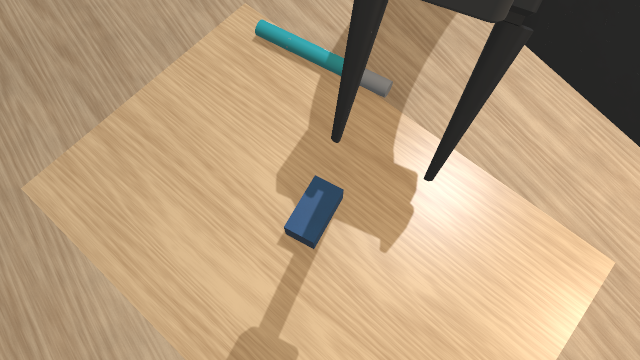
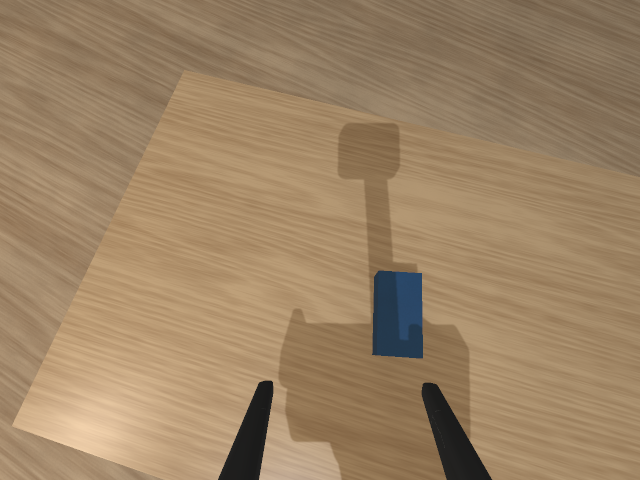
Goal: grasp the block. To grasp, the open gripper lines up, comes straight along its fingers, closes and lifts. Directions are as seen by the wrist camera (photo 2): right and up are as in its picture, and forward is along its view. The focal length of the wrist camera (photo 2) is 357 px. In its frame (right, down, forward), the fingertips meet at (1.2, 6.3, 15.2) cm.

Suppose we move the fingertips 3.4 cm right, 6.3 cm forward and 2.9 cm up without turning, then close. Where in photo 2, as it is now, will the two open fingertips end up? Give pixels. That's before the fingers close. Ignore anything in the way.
(344, 295) and (449, 296)

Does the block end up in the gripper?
Yes
